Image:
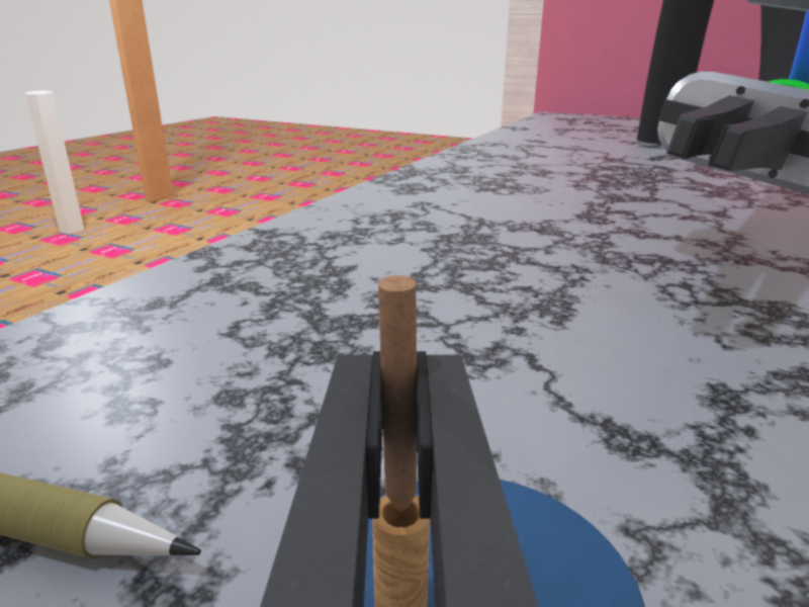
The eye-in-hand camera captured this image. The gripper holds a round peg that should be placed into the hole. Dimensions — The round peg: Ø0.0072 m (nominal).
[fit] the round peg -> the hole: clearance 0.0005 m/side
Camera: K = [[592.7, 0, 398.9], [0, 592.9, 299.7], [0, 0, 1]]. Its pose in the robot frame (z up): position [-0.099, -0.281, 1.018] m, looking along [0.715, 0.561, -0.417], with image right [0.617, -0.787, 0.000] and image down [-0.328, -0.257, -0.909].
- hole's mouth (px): (401, 512)
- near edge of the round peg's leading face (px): (401, 510)
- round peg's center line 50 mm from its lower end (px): (397, 311)
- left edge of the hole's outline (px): (383, 512)
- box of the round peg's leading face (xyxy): [393, 499, 408, 510]
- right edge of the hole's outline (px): (419, 512)
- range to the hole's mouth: 14.2 cm
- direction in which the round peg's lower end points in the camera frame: [0.02, 0.89, 0.45]
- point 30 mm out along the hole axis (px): (401, 401)
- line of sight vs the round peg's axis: 44°
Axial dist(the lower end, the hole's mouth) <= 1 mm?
yes
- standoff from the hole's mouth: 0.2 mm
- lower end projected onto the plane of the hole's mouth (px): (401, 505)
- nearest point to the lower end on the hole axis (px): (401, 512)
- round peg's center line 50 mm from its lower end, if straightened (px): (401, 307)
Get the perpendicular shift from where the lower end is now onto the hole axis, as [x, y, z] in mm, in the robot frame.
[-1.8, -1.4, 0.0]
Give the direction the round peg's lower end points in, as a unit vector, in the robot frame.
[0.04, 0.01, -1.00]
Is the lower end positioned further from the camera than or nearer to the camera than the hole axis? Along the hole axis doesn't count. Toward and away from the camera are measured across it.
further
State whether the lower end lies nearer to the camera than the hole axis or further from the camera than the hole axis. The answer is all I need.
further
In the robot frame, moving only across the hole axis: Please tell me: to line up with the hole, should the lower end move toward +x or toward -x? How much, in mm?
-x, 1.8 mm
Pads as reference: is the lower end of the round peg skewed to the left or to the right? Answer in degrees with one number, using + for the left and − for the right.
-1
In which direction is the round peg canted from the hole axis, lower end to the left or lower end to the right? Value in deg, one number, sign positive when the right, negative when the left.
1
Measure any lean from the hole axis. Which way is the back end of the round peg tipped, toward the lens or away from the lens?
Toward the lens
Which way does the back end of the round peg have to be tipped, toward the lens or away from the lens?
Away from the lens
